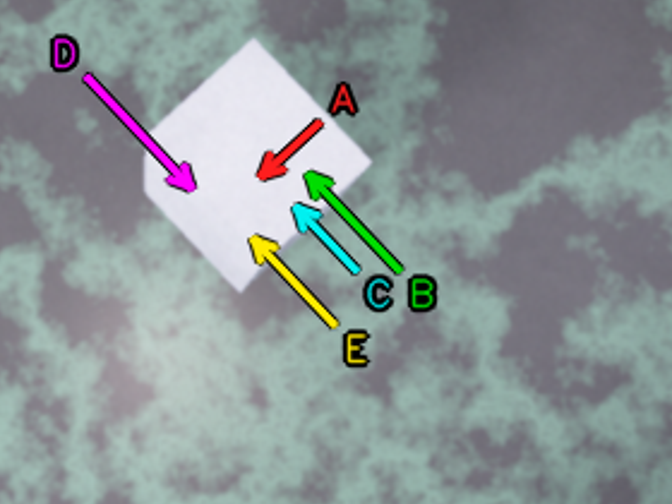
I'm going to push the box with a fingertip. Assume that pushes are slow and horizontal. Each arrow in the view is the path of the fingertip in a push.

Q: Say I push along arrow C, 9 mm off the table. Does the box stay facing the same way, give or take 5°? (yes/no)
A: no
